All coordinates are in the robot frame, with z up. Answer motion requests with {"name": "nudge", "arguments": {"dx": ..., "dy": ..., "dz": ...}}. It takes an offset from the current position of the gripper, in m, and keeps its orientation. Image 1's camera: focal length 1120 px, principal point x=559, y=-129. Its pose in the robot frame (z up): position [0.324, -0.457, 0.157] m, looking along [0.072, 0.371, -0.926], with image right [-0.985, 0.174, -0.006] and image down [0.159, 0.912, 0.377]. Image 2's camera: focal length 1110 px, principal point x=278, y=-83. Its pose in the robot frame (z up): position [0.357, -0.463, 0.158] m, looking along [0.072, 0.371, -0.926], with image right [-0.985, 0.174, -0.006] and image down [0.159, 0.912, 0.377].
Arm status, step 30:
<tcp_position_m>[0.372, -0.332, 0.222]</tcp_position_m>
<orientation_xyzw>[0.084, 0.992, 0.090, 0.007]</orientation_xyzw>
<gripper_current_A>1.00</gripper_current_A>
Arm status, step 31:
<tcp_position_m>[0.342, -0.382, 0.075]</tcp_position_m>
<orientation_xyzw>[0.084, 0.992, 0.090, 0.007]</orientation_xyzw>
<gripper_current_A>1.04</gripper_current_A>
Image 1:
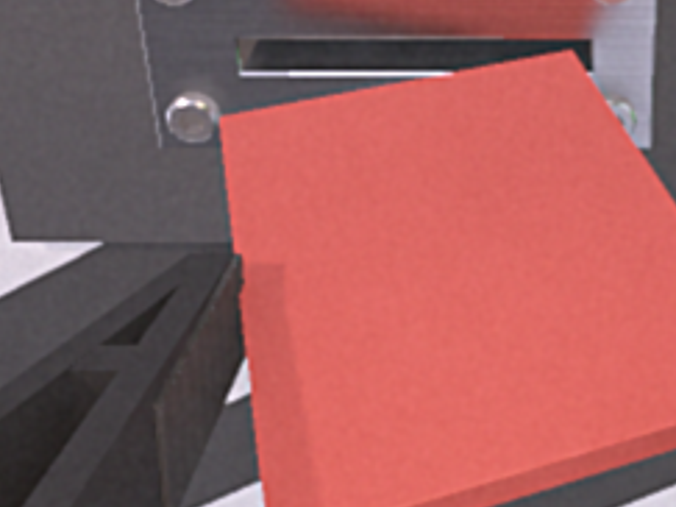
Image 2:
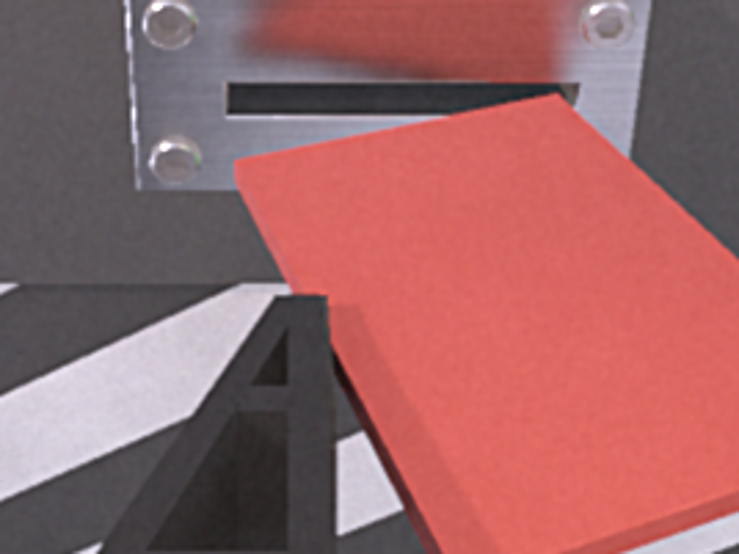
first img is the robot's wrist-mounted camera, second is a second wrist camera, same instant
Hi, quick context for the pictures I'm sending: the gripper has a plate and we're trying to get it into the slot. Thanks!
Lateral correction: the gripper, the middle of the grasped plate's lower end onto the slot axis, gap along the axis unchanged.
{"name": "nudge", "arguments": {"dx": -0.001, "dy": 0.000, "dz": 0.000}}
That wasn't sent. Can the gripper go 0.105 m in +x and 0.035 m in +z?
{"name": "nudge", "arguments": {"dx": 0.105, "dy": 0.000, "dz": 0.035}}
